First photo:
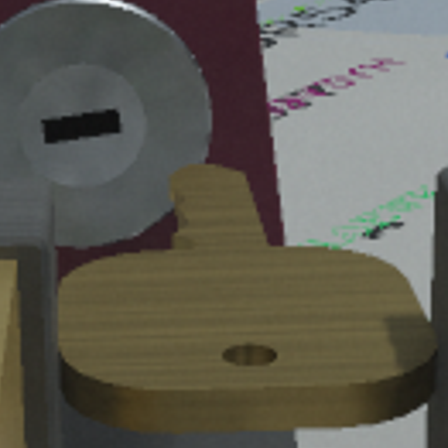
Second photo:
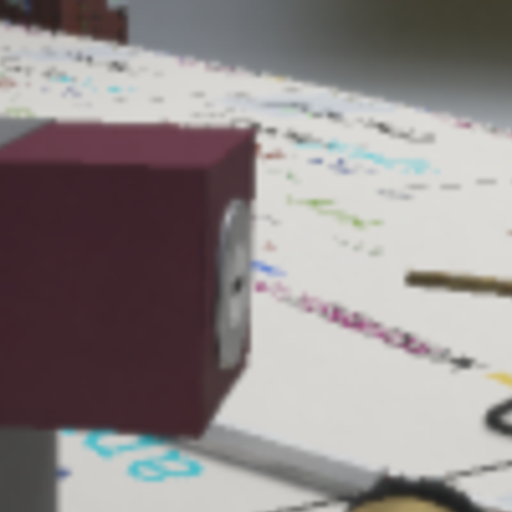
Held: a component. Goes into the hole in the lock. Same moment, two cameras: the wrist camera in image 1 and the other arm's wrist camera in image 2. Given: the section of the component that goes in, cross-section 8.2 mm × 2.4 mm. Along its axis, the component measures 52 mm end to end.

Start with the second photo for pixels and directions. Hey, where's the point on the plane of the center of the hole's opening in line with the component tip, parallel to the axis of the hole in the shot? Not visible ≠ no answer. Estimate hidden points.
[250, 267]
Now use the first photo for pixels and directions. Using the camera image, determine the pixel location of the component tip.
[198, 176]
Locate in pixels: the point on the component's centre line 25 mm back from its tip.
[222, 270]
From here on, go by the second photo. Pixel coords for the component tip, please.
[406, 277]
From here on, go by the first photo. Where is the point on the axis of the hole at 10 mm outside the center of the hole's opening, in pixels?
[81, 150]
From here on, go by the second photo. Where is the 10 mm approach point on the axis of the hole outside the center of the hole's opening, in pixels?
[296, 288]
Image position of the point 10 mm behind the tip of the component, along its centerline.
[463, 283]
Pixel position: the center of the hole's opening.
[237, 285]
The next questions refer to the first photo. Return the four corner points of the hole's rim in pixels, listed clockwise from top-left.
[41, 120], [118, 107], [121, 132], [45, 144]
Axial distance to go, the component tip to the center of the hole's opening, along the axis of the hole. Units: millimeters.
27.5 mm
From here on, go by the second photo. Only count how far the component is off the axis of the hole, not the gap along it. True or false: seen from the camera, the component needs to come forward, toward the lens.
True
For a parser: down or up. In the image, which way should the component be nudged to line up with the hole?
down
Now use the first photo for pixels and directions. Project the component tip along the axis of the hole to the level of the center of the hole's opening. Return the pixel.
[184, 105]
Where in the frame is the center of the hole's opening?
[81, 126]
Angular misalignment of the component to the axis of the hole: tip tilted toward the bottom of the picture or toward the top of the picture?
up
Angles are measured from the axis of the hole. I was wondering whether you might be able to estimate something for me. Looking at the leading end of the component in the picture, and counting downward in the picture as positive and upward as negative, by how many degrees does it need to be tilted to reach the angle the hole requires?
+2°
